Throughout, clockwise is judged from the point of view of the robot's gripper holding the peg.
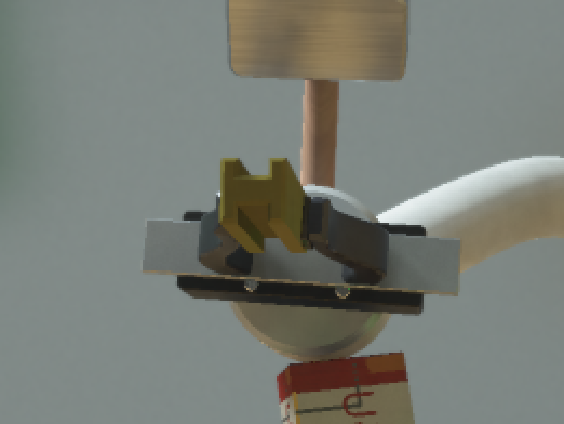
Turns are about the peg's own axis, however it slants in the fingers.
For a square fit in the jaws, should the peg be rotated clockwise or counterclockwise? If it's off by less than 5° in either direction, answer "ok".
ok
